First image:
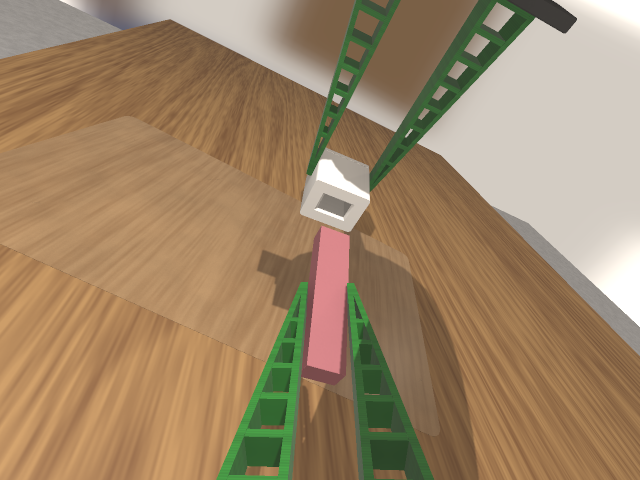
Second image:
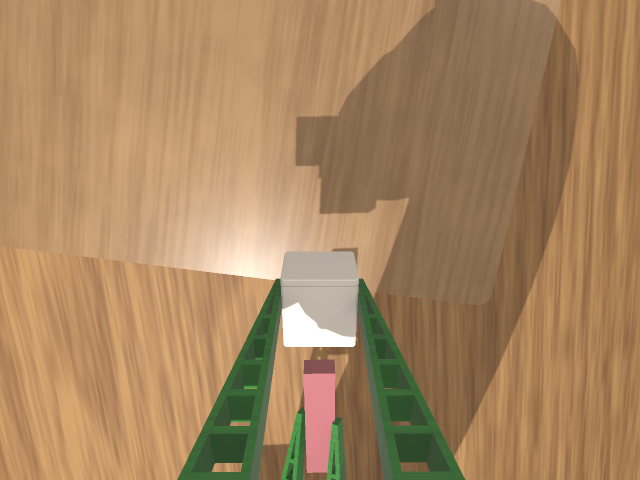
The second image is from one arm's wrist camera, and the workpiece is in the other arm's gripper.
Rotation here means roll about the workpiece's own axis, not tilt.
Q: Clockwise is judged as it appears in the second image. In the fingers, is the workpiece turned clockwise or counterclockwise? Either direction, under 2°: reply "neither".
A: Counterclockwise
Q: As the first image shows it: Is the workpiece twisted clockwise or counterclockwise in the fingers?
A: Clockwise
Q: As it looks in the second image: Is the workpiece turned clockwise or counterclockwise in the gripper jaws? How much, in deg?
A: 23° counterclockwise
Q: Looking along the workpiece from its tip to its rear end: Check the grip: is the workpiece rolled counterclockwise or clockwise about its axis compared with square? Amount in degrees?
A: 23° counterclockwise
